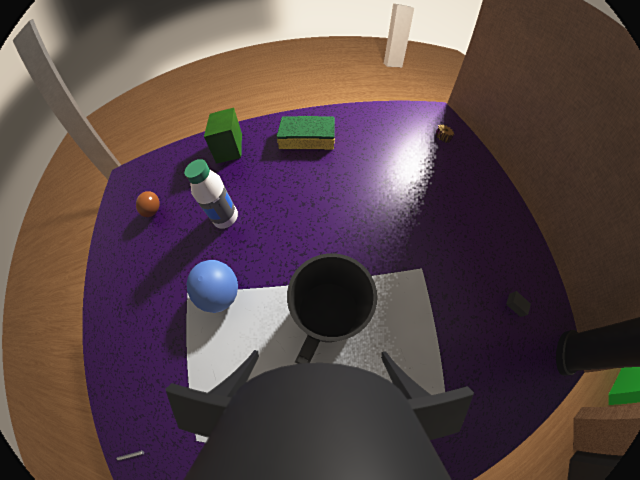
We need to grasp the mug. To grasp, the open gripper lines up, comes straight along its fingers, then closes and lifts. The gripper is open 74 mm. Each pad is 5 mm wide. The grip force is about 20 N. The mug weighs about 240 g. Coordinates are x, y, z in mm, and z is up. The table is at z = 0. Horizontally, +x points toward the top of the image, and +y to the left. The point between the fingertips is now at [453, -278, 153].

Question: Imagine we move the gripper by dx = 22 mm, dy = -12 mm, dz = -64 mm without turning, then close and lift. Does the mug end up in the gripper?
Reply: No
